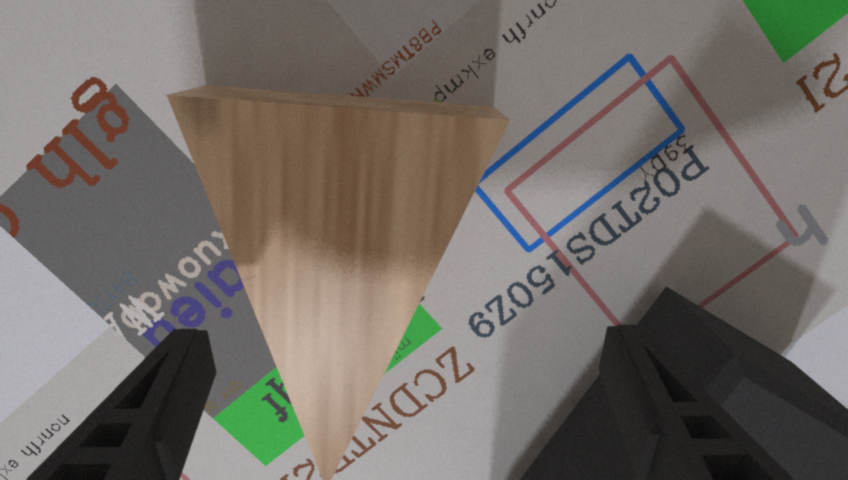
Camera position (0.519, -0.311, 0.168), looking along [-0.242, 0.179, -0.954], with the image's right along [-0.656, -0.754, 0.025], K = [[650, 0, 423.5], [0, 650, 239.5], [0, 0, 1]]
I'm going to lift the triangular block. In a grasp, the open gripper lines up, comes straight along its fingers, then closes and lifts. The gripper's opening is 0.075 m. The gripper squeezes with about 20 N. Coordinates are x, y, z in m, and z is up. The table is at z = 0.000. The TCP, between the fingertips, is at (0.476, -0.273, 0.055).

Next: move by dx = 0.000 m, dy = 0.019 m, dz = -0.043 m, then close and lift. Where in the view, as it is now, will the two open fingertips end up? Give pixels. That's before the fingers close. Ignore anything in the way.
(207, 319) and (495, 317)

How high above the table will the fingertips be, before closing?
0.012 m

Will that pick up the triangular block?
Yes

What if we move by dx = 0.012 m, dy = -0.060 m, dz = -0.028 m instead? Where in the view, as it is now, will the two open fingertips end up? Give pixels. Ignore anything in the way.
(405, 77) and (756, 77)

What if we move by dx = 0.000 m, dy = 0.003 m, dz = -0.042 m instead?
(250, 281) and (544, 279)

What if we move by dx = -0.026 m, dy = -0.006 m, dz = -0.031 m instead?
(343, 349) and (647, 346)

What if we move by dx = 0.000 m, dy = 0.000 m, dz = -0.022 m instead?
(241, 304) and (573, 301)

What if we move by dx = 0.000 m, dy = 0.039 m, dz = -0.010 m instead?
(100, 437) and (444, 432)
